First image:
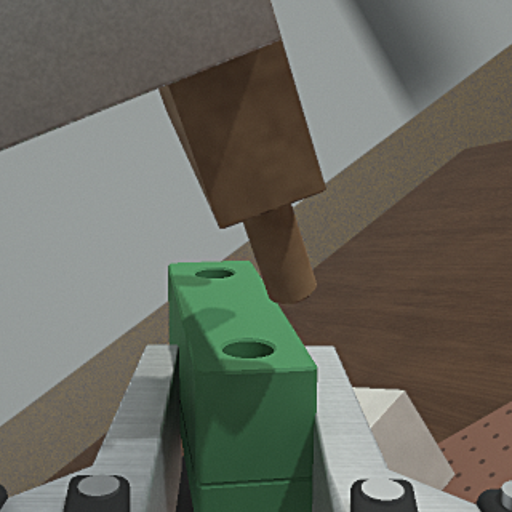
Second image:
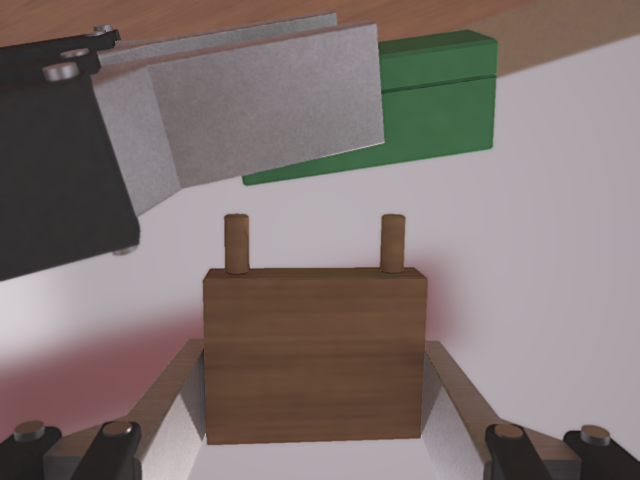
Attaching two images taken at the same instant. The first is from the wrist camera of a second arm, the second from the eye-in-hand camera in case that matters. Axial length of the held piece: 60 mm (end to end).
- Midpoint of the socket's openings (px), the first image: [228, 304]
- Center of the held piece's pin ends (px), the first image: [260, 235]
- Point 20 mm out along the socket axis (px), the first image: [228, 188]
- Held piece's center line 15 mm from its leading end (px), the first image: [230, 145]
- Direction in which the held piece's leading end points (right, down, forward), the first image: [0.31, 0.87, 0.37]
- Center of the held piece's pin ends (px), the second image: [315, 214]
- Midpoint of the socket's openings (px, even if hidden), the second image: [363, 155]
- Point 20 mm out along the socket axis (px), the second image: [369, 228]
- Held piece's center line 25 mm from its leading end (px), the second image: [314, 308]
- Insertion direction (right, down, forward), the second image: [-0.11, -0.86, -0.49]
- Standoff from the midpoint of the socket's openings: 15 mm
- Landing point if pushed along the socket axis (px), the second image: [308, 159]
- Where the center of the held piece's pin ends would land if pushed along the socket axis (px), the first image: [259, 329]

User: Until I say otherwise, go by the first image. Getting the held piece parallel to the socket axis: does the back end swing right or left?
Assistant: Right

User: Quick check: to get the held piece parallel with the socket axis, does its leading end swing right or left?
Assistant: Left

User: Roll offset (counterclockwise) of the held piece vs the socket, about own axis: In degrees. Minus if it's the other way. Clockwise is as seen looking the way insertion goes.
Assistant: +1

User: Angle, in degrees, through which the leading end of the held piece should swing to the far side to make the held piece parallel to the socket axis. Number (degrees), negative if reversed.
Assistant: -12

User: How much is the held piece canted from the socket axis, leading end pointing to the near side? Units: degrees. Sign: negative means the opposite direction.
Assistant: -12

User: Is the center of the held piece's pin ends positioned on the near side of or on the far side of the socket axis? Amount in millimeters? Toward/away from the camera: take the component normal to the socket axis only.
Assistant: 12 mm to the near side

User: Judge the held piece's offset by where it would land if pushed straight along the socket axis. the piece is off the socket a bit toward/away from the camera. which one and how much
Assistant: toward, 12 mm

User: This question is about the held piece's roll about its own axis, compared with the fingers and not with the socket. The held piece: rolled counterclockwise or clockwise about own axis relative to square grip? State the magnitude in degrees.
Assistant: 4° clockwise
